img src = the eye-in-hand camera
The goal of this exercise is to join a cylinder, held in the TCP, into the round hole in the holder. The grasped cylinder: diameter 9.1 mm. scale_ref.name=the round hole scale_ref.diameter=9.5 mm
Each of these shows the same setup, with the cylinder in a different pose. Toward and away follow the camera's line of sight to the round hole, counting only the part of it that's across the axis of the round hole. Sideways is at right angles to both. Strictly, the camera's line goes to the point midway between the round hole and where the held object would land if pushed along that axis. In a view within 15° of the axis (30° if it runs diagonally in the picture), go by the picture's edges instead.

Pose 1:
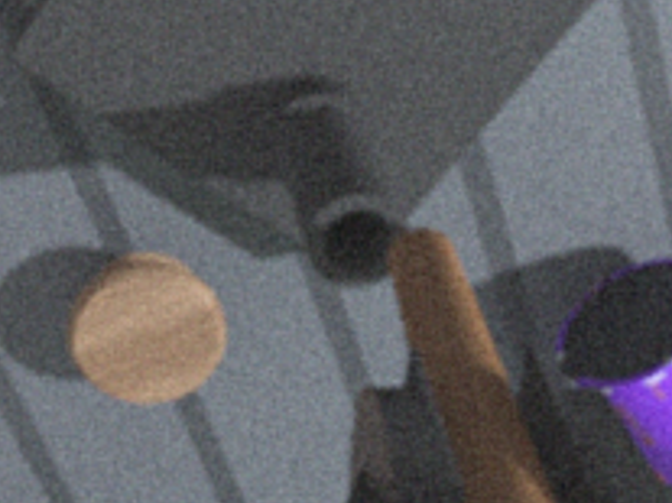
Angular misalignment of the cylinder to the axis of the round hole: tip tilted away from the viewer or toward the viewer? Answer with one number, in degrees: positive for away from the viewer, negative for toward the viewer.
+9

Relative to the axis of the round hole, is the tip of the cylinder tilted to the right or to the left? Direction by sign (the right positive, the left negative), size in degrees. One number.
+3

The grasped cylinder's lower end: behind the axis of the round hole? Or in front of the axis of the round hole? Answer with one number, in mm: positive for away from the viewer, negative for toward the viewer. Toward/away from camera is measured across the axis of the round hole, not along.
+4.1

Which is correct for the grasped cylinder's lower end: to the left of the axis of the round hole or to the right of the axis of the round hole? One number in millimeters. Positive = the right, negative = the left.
+7.1

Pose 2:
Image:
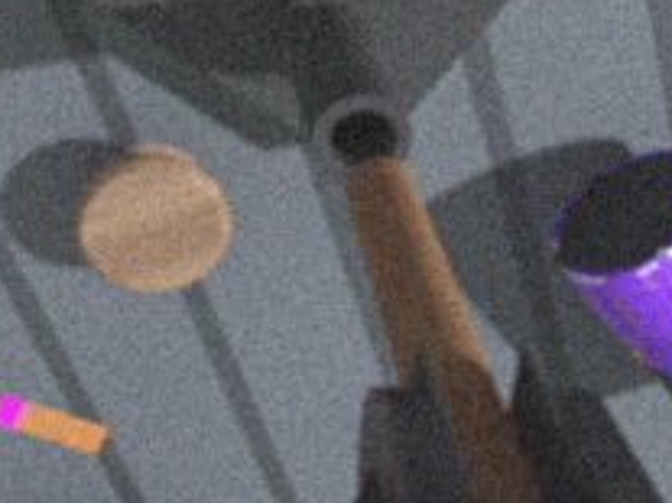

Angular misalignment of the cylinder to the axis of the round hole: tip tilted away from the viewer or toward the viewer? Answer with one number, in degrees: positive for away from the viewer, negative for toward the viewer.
0

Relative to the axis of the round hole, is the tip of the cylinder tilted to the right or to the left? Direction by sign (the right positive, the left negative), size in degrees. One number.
0

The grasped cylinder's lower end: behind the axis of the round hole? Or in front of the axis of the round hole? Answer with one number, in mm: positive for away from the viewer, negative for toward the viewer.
0.0

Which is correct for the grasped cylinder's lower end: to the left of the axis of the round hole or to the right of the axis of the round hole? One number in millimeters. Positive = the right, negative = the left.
0.0

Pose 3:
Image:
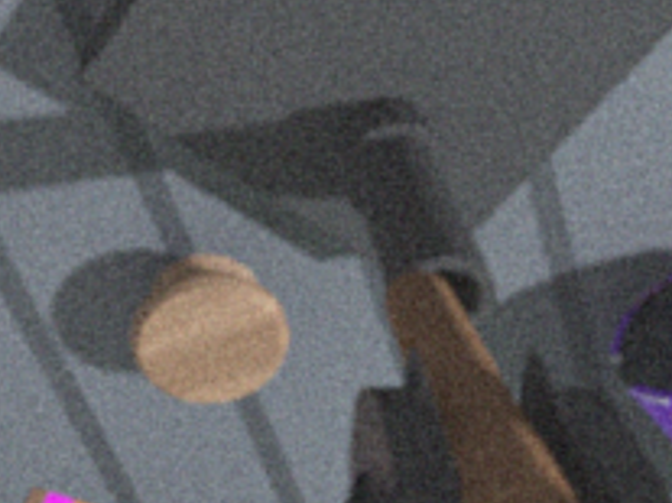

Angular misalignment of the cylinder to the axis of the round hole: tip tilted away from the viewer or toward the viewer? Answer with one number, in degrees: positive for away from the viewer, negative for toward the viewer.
+21

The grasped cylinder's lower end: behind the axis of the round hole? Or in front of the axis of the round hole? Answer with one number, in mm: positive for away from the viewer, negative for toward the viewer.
-2.9

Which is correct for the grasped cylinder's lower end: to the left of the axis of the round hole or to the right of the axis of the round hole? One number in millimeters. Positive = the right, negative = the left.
-3.6

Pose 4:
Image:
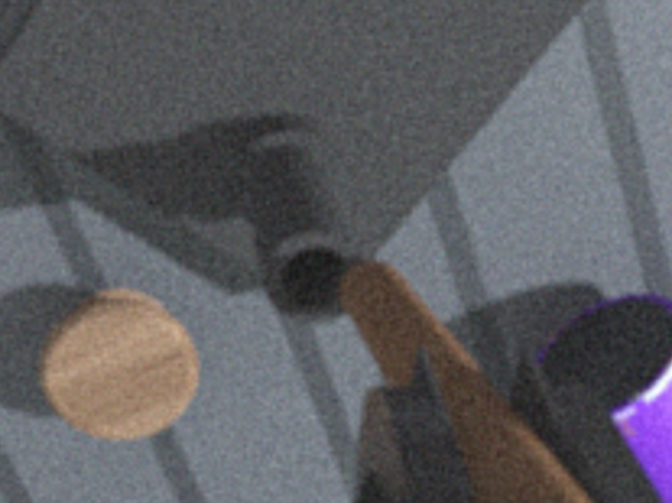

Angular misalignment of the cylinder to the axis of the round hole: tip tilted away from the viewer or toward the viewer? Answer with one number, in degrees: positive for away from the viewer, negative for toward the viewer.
+10

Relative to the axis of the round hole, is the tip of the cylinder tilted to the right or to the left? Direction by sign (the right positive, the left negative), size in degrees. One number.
-4

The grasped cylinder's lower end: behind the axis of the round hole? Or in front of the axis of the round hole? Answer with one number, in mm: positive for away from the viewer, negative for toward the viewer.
+3.1

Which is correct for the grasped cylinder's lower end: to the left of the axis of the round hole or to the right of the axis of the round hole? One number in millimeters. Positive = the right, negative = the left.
+6.9

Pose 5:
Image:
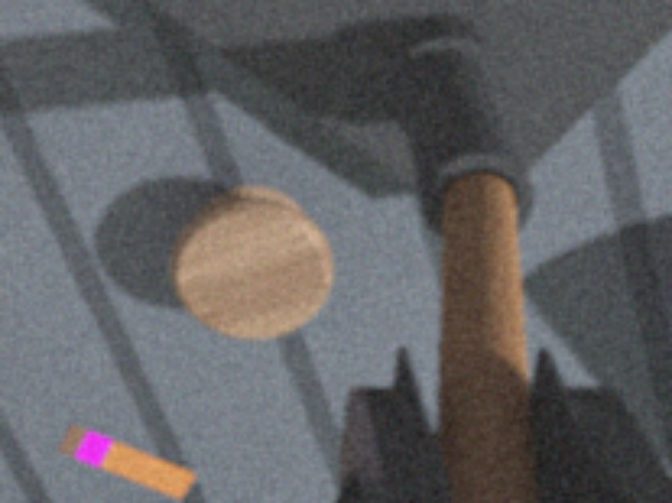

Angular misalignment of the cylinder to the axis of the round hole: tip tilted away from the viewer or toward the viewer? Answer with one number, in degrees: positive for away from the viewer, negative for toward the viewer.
+4

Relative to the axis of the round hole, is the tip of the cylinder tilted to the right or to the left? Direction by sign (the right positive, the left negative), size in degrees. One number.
+7

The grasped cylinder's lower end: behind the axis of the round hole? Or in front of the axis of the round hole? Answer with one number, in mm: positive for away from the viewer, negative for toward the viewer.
-0.1

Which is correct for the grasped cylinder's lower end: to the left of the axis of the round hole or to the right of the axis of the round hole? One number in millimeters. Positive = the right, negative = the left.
+0.1

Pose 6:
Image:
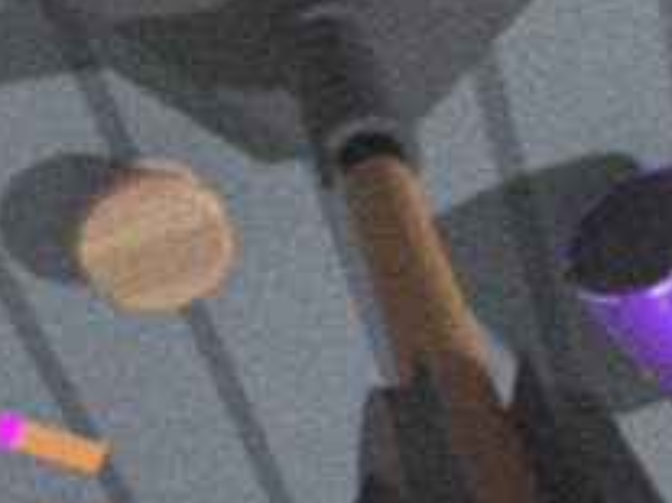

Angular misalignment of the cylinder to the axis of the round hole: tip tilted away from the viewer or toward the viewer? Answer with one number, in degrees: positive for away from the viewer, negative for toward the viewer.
0

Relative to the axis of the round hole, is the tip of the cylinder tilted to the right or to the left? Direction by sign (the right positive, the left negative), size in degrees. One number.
0

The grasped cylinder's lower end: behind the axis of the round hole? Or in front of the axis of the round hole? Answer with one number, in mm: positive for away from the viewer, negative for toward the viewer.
0.0

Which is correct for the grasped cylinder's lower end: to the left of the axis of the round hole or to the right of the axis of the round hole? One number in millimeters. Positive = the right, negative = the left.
0.0

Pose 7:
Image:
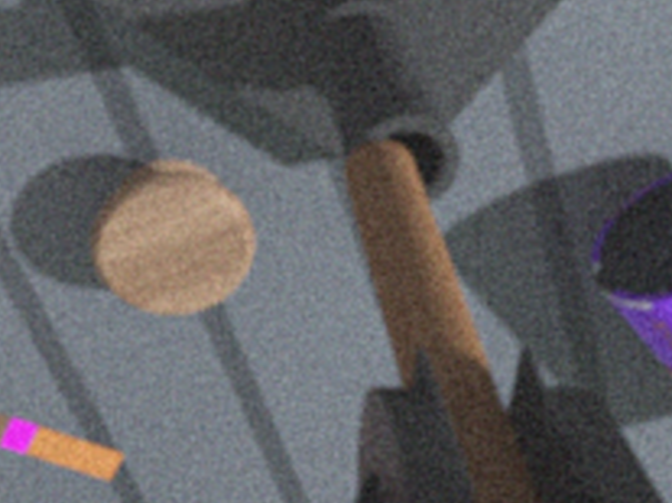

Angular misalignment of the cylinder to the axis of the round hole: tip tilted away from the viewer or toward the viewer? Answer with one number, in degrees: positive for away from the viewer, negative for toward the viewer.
-3

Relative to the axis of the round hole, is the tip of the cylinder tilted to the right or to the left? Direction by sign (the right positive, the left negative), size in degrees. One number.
+1

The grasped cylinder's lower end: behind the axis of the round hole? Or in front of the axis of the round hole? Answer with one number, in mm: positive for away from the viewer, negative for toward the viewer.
-1.7

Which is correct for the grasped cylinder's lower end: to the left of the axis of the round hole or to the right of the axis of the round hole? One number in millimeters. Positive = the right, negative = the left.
-3.6

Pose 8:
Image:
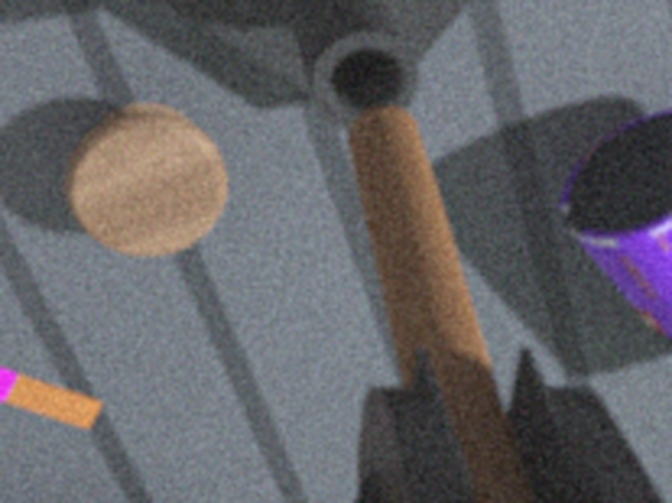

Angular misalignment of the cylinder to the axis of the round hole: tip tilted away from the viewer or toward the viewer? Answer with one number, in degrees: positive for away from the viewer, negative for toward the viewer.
-9

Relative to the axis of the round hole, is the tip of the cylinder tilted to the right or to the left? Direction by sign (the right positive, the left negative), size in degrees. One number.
+4

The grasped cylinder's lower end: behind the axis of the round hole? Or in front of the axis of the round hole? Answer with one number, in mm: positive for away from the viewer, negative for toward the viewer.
+2.6
